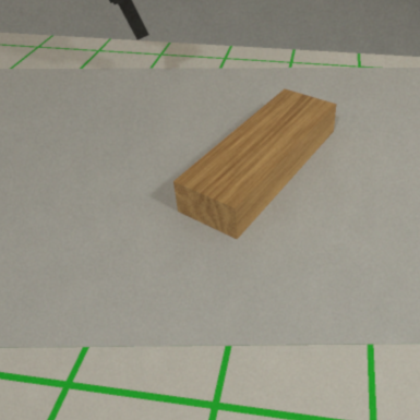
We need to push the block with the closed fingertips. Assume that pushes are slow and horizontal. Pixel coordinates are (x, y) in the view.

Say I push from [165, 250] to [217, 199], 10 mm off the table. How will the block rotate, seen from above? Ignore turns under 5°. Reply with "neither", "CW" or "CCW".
neither
